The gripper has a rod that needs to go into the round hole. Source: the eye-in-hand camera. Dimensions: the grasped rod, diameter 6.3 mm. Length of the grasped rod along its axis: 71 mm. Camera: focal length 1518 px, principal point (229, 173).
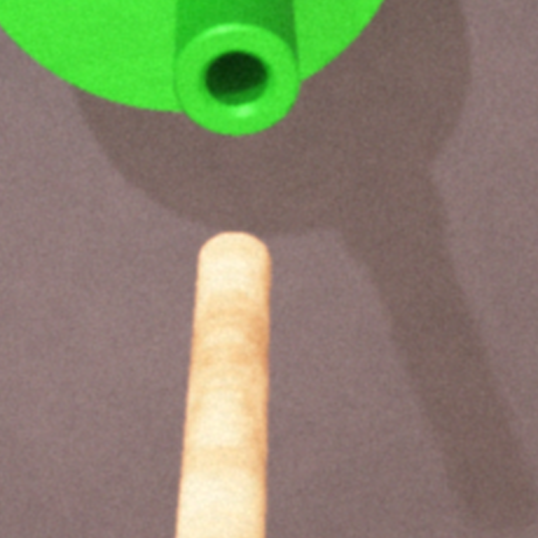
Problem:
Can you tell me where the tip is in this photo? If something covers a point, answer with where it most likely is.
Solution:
(234, 261)
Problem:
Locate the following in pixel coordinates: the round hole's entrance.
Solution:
(236, 83)
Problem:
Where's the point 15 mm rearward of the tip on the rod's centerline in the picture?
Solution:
(229, 375)
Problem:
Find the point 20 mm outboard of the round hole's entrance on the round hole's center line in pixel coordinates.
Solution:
(239, 196)
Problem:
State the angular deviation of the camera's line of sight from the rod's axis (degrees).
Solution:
38
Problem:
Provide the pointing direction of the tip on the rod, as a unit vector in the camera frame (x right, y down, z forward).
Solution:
[0.03, -0.57, 0.82]
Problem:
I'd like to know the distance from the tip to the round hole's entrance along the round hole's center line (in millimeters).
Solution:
24.4
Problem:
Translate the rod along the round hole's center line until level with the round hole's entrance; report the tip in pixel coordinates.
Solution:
(232, 117)
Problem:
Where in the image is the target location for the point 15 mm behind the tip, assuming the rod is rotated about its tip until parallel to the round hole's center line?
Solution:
(236, 373)
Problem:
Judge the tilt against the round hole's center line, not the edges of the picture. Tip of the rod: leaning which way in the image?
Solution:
Right
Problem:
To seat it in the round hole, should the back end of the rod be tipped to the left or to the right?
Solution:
right
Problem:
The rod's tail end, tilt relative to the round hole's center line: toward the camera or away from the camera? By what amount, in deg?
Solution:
1° away
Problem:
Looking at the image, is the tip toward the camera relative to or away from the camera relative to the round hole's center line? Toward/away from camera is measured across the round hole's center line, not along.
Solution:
away
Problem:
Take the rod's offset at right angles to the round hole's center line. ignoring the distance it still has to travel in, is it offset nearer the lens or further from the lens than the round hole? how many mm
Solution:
further from the lens, 4.1 mm
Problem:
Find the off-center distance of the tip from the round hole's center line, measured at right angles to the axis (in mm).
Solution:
4.1
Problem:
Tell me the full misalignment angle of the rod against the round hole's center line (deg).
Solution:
3
